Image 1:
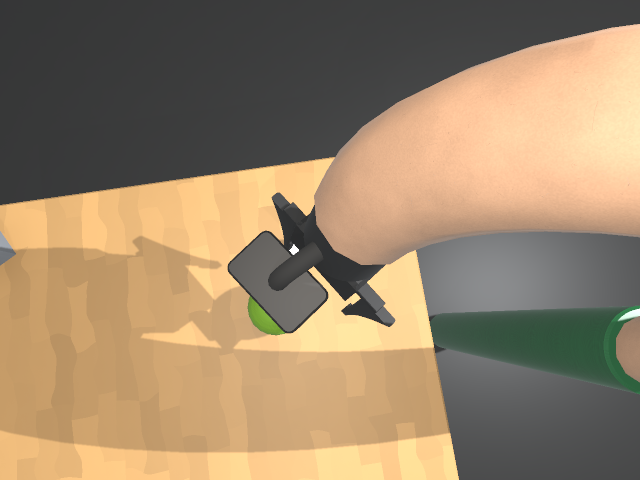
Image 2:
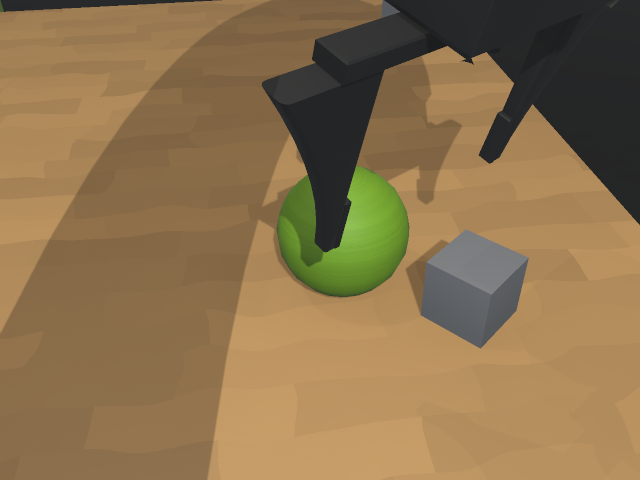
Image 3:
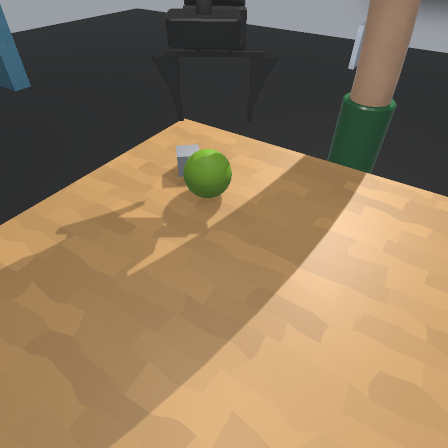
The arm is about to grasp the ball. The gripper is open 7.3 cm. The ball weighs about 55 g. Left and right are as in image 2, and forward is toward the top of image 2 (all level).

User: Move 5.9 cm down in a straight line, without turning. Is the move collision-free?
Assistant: No
